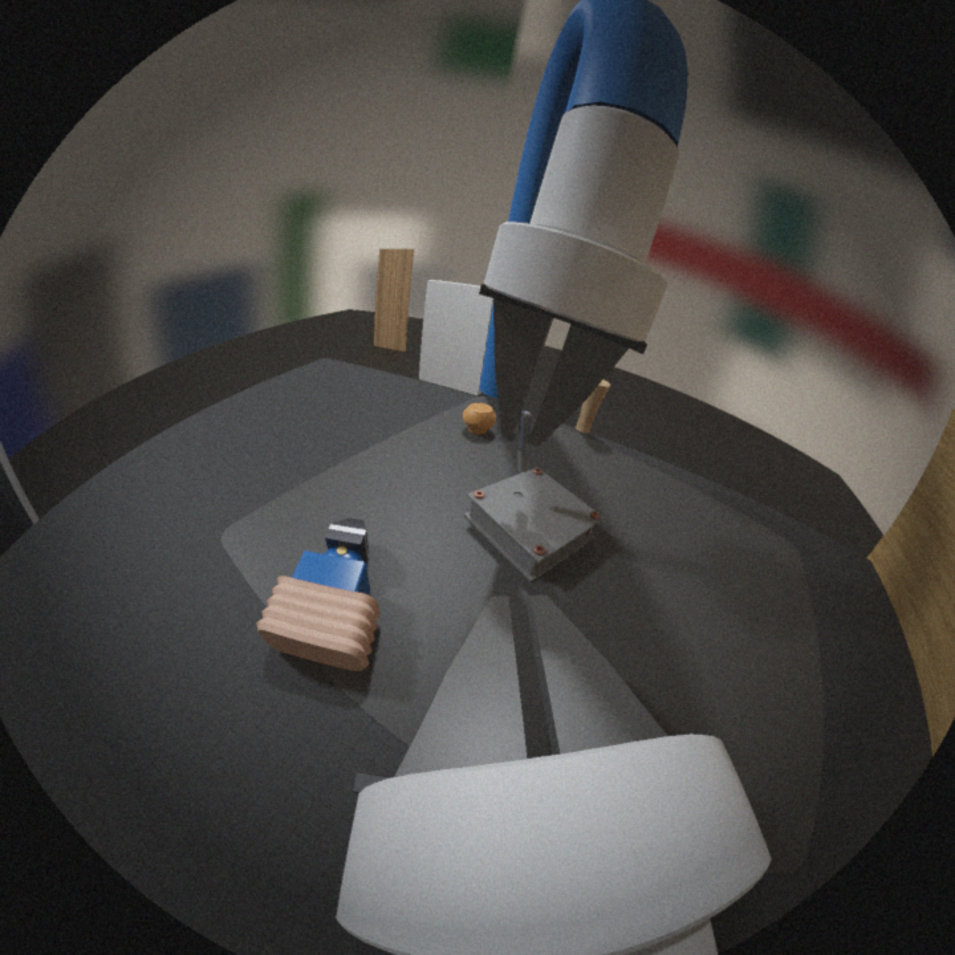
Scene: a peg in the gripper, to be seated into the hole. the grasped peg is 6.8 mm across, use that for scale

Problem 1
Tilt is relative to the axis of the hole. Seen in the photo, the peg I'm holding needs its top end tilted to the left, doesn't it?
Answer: No
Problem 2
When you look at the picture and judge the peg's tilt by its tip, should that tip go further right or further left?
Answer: The tip should go further left.
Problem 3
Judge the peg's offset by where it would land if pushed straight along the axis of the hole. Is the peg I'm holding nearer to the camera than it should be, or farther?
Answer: It's nearer than it should be.
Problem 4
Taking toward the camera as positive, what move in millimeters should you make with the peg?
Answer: -3.7 mm
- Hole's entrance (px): (518, 495)
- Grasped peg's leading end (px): (523, 471)
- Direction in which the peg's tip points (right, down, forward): [0.03, 0.84, 0.54]
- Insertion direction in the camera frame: [-0.14, 0.80, 0.59]
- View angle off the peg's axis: 59 degrees
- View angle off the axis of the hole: 53 degrees
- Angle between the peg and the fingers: 17 degrees
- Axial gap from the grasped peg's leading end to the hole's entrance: 0.0220 m
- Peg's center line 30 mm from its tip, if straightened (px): (534, 428)
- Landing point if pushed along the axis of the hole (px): (515, 497)
